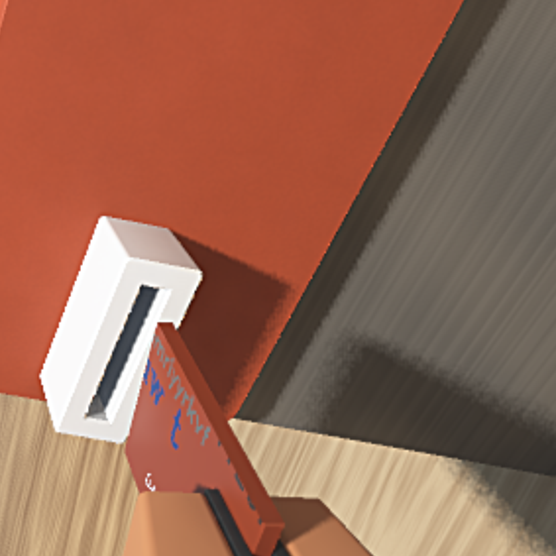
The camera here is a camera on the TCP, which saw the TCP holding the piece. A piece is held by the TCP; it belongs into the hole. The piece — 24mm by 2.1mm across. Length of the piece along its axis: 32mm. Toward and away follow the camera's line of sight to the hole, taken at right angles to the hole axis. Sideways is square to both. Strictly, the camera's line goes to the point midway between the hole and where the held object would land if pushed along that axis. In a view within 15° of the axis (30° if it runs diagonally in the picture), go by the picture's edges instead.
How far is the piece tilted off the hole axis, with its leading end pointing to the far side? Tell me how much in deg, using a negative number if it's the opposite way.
-1.3
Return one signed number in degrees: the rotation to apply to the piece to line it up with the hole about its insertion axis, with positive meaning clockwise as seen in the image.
9.9
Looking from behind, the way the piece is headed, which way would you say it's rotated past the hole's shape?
Counterclockwise.
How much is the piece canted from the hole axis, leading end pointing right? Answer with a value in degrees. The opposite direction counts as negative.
+1.3
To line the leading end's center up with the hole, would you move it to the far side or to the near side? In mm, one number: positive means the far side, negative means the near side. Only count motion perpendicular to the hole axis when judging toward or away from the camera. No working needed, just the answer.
+1
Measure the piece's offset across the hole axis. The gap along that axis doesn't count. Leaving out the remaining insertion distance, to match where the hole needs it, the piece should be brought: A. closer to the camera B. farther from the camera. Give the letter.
B
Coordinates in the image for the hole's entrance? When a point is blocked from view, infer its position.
(125, 358)
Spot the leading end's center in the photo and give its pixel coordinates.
(146, 389)
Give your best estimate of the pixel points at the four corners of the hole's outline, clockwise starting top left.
(142, 286), (168, 291), (109, 422), (86, 418)
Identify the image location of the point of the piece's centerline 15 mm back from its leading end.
(183, 472)
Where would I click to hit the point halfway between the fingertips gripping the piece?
(213, 532)
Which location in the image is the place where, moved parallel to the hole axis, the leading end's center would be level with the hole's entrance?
(128, 351)
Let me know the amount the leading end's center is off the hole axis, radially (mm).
1 mm
